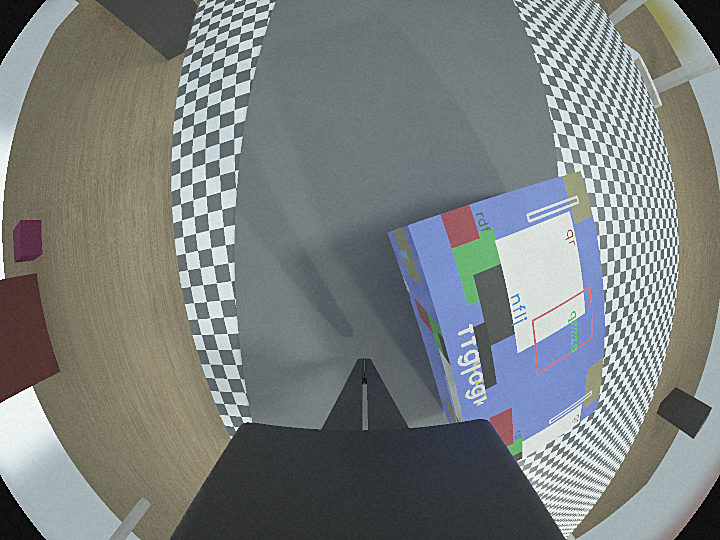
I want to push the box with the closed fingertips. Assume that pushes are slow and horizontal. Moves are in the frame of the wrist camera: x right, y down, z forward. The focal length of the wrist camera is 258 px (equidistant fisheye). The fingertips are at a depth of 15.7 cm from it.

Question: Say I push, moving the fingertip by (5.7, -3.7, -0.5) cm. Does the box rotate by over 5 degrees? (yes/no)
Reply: yes
